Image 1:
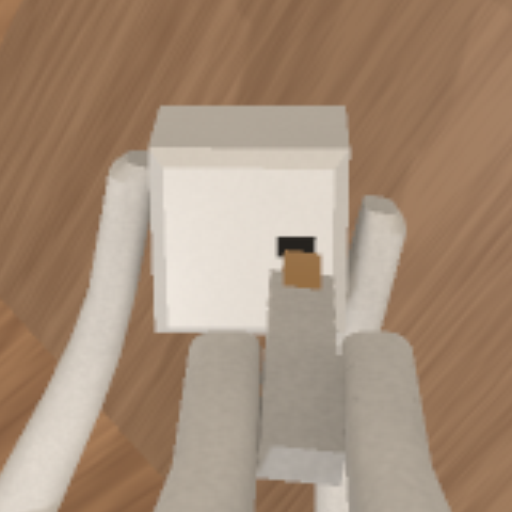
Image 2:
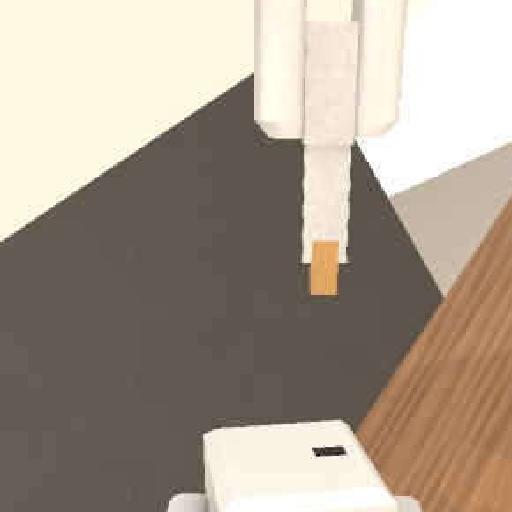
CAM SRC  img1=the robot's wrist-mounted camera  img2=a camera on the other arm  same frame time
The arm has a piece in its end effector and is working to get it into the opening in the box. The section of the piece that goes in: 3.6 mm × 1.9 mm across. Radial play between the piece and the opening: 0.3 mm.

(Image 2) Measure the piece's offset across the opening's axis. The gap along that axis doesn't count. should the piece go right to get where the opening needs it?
yes
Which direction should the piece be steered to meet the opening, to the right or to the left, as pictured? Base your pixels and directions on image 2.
It should be steered to the right.
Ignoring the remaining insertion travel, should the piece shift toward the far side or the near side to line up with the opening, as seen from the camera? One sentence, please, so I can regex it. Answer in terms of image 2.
It should shift toward the near side.
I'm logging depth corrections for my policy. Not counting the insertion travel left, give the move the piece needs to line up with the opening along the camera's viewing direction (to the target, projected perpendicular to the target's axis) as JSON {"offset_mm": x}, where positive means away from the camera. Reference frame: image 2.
{"offset_mm": -8.5}
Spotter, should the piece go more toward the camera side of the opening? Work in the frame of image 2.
Yes
